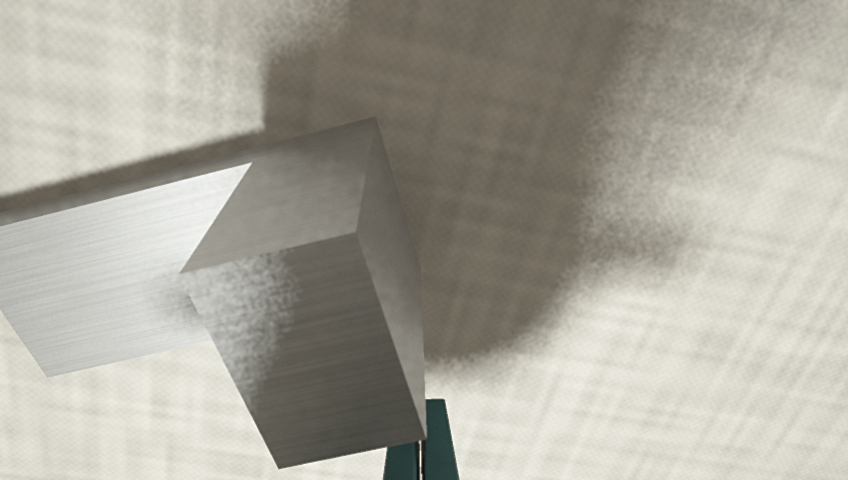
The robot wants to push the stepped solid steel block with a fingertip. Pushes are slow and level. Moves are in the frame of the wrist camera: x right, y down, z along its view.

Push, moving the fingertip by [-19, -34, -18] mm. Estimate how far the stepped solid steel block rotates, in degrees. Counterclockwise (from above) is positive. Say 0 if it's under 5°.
20

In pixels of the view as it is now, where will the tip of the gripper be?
[326, 293]

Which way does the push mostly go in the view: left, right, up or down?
up

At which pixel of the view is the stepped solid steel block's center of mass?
[261, 269]

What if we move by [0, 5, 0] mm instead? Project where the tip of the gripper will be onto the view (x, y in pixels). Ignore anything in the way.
[419, 452]

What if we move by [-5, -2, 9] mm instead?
[399, 413]

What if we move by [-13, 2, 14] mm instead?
[370, 420]

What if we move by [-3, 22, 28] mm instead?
[411, 475]

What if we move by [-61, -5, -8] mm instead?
[149, 421]

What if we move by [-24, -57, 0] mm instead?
[319, 192]
